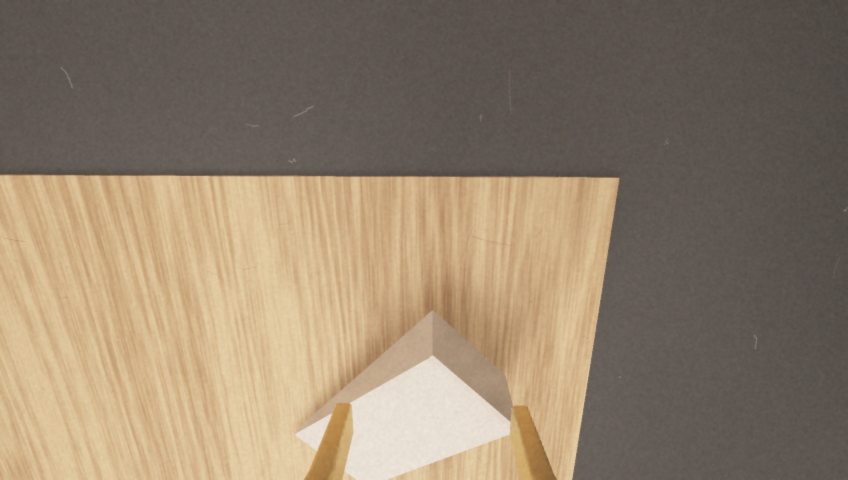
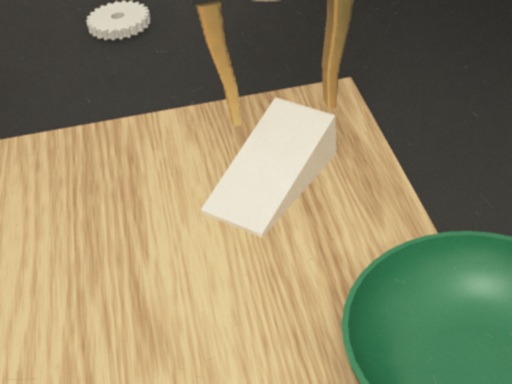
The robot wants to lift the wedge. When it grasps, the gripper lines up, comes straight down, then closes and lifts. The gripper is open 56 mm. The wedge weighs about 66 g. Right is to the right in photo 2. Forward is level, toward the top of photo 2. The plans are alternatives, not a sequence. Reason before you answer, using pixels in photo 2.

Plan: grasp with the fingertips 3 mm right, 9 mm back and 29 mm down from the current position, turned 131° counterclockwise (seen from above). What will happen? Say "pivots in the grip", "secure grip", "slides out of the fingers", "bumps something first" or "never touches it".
Open fingertips: (257, 140) and (326, 168)
Their height above the table: 8 mm
Way in: clear.
The fingers overlap it by 20 mm from their tips.
Width at the pads: 45 mm
Once gripped, the pads press on it head-on.
Weight: about 66 g
Center of mass: (280, 158), 11 mm horizontally from the middle of where it's gripped
The pads can hold that.
Answer: secure grip

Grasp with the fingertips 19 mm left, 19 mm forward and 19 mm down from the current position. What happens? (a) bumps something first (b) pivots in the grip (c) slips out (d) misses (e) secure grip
Open fingertips: (215, 127) and (296, 112)
Their height above the table: 18 mm
Way in: clear.
The fingers overlap it by 14 mm from their tips.
They meet a corner or a slope.
That's too steep for friction to hold.
Answer: c

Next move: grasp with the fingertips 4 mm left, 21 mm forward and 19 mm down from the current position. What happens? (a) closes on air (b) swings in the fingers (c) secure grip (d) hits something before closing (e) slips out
Open fingertips: (237, 124) and (317, 110)
Their height above the table: 17 mm
Way in: clear.
The fingers overlap it by 15 mm from their tips.
They meet a corner or a slope.
That's too steep for friction to hold.
Answer: e

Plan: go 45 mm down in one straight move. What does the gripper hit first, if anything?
Path of the gripper's tip: (283, 111) to (286, 165)
Height above the table: 37 mm to -9 mm
After 6 mm, a finger hits the wedge at (333, 115).
Answer: The wedge

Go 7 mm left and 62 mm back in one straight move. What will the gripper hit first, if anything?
Path of the gripper's tip: (283, 111) to (274, 173)
Height above the table: 37 mm to 37 mm
Nothing is in the way.
Answer: Nothing
